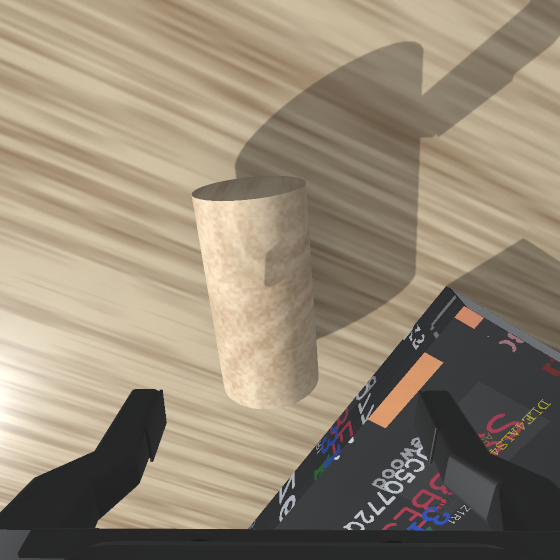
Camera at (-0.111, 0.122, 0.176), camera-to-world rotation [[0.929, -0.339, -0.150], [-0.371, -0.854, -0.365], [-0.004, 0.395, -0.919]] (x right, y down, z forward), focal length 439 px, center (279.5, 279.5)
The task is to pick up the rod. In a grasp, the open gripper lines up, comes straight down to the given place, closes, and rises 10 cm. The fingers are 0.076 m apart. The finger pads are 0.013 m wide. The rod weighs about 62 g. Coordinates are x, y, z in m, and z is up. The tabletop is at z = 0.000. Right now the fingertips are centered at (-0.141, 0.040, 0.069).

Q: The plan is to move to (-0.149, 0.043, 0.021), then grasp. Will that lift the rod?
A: Yes

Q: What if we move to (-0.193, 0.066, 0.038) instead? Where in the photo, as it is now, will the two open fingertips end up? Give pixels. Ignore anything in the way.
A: (26, 338) and (235, 339)

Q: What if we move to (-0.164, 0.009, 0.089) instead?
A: (127, 554) and (386, 555)

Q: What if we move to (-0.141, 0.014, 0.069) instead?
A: (201, 465) and (436, 466)
